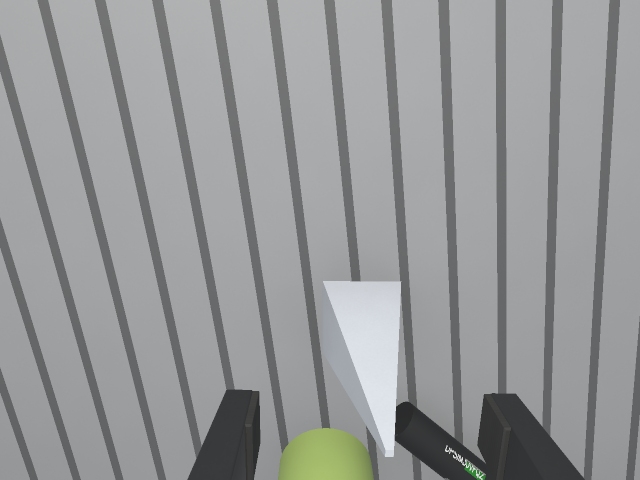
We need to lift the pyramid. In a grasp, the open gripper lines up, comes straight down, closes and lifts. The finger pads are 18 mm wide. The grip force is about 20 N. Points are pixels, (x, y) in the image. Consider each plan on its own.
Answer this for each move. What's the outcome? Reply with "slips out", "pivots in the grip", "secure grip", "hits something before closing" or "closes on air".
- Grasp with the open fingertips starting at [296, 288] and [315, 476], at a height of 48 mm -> closes on air
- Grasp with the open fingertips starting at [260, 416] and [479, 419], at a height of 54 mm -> secure grip
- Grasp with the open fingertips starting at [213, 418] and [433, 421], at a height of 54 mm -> secure grip
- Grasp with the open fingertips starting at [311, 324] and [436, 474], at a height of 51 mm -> secure grip
